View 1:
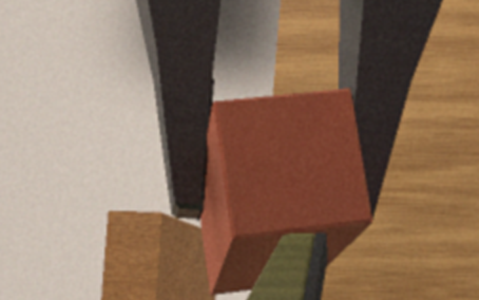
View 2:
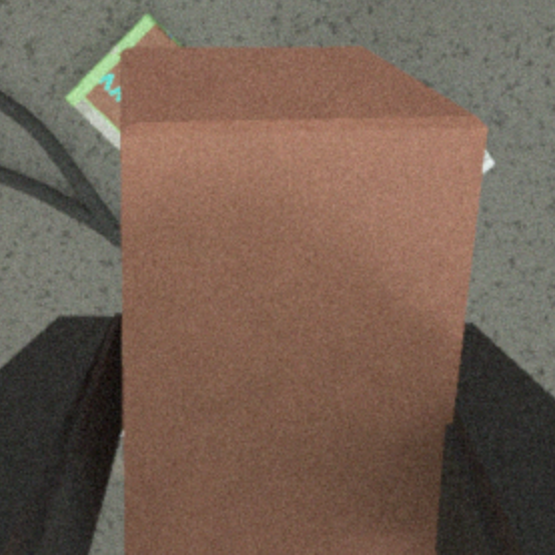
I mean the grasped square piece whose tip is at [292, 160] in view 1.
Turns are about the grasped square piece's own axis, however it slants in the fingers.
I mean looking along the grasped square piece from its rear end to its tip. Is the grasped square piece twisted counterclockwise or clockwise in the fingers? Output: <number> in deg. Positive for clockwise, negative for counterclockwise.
12
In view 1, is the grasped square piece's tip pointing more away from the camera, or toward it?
toward
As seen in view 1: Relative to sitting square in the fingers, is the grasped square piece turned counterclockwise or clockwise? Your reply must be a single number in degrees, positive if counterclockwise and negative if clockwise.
12
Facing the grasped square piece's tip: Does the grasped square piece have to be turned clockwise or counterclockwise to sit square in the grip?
clockwise
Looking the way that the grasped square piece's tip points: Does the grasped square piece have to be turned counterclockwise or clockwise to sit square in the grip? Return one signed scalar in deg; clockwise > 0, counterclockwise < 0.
-12
